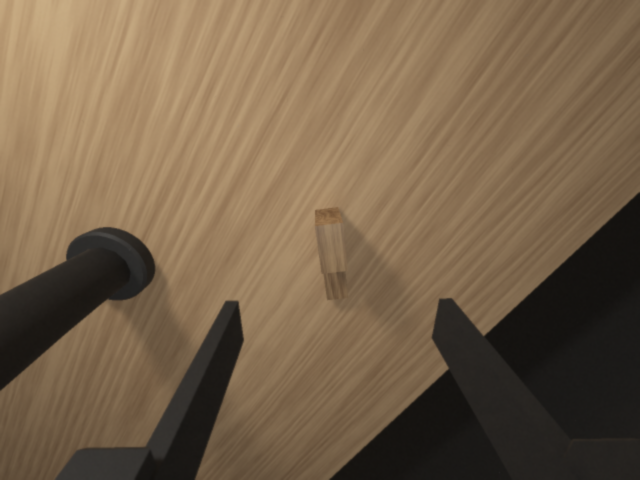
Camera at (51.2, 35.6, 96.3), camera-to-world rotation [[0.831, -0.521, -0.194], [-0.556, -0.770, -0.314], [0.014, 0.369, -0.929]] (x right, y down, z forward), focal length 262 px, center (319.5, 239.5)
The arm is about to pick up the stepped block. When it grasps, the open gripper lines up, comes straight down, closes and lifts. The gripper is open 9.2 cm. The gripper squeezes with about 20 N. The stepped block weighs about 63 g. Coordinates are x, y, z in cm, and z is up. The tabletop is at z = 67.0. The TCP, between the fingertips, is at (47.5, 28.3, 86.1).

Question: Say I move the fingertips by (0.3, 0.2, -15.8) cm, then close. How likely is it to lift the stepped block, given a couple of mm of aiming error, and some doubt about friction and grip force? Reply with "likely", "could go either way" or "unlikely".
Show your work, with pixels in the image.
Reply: Open fingertips: (283, 218) and (372, 217)
Their height above the table: 3.3 cm
Way in: clear.
The fingers overlap it by 2.5 cm from their tips.
Width at the pads: 2.7 cm
Once gripped, the pads press on it head-on.
Weight: about 63 g
Center of mass: (331, 247), 3.5 cm horizontally from the middle of where it's gripped
The pads can hold that.
Answer: likely
